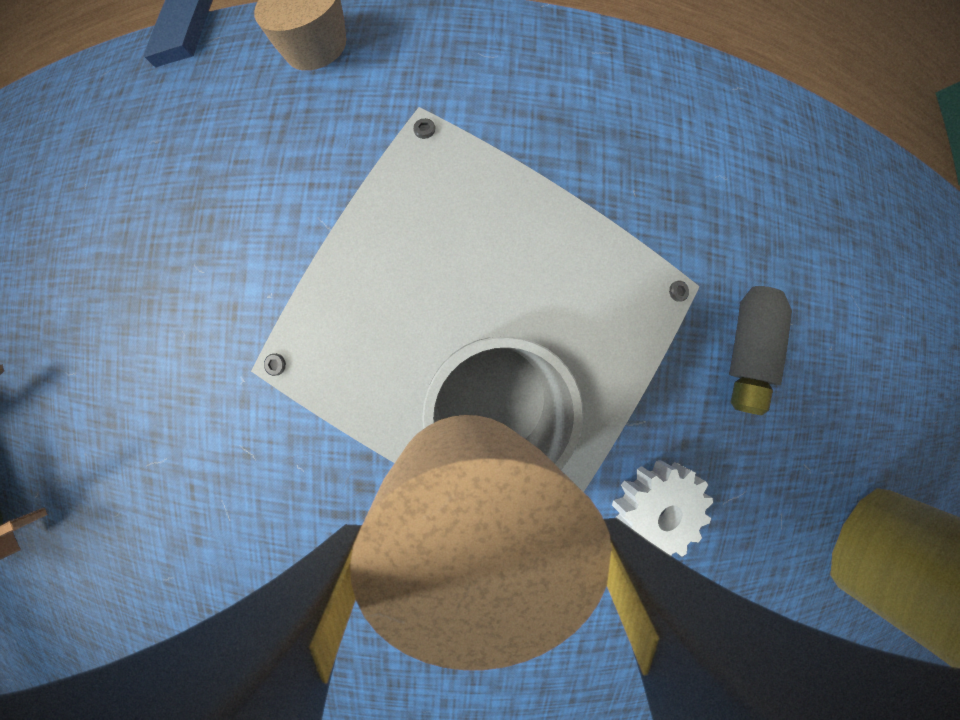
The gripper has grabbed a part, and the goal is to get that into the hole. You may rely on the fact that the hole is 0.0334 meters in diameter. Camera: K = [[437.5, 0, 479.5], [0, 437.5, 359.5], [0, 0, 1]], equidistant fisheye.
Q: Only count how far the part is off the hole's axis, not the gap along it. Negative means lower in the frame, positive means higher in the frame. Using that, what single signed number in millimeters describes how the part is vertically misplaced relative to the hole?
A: -10.2 mm
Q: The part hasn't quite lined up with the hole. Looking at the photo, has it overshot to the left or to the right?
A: It has overshot to the left.
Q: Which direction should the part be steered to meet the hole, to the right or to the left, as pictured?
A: It should be steered to the right.
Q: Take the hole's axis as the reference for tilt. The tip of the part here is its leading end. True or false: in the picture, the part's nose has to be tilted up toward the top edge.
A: False
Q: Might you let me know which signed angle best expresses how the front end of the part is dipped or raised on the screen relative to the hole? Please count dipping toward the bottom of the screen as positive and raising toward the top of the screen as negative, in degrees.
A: -4°
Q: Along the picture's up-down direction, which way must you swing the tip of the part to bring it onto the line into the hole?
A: Downward
